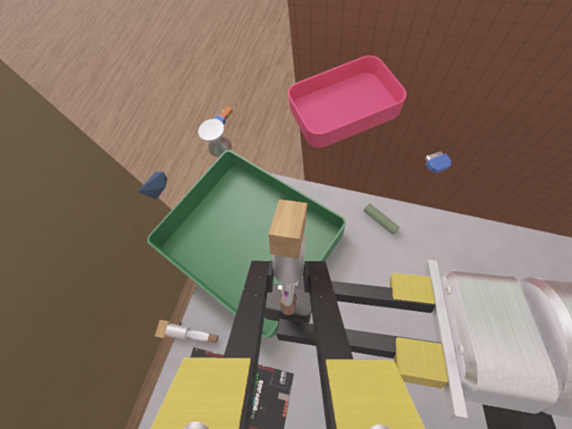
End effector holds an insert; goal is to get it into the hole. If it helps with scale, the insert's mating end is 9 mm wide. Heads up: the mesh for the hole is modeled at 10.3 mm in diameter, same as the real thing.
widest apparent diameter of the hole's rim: 16 px
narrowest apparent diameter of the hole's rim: 15 px
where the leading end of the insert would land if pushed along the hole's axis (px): (288, 309)
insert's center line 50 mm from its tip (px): (288, 261)
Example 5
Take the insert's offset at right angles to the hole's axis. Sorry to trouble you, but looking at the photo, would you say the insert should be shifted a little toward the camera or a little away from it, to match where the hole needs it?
away
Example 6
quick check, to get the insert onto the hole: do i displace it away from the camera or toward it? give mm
away from the camera, 7.4 mm
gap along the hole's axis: 2.0 mm
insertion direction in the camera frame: [-0.01, 0.70, 0.71]
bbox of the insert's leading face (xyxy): [281, 301, 295, 315]
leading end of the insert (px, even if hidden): (288, 308)
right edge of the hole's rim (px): (296, 299)
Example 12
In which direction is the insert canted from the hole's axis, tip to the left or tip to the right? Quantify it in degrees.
right, 1.2°
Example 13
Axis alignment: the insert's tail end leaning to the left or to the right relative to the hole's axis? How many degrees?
left, 1.2°
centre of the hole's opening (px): (288, 298)
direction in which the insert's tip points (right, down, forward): [0.01, 0.70, 0.71]
